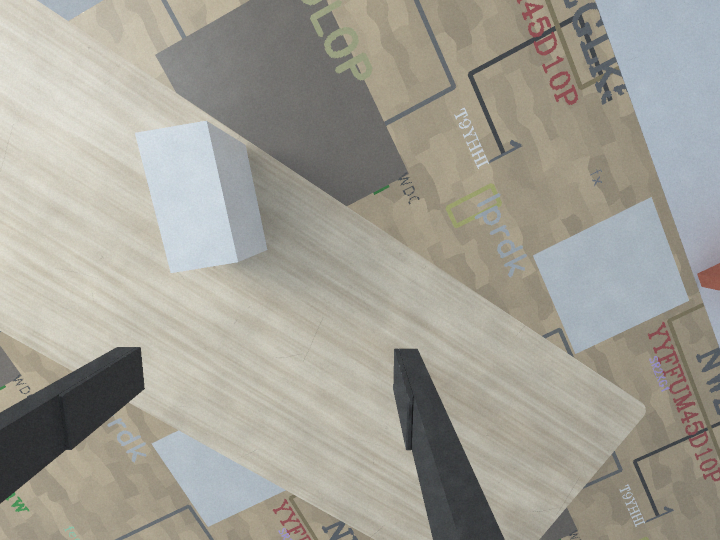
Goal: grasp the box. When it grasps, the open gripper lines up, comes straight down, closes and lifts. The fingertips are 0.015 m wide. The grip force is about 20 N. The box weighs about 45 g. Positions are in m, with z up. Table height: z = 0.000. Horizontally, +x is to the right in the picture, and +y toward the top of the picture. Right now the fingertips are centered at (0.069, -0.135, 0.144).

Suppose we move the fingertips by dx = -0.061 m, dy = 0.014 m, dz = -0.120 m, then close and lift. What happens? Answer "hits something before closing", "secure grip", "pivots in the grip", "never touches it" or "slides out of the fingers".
slides out of the fingers
